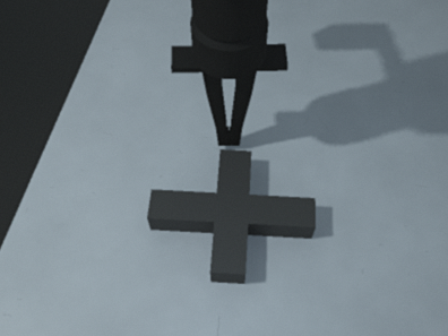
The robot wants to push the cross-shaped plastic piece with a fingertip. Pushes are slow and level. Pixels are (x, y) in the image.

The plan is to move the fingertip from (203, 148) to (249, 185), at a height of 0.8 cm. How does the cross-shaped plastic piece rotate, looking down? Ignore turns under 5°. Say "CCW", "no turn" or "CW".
CW
